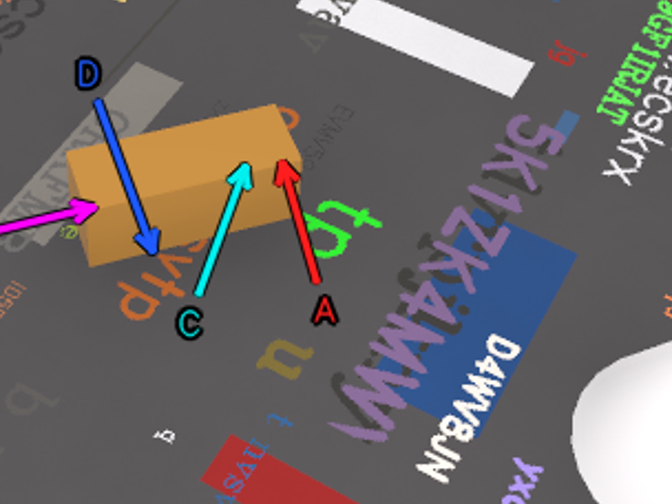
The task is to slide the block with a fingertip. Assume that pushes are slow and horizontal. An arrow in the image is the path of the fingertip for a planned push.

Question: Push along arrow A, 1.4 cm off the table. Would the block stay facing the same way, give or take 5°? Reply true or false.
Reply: false

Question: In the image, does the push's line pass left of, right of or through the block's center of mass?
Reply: Right of it

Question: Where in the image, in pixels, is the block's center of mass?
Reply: [183, 184]

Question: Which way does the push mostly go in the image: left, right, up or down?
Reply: up
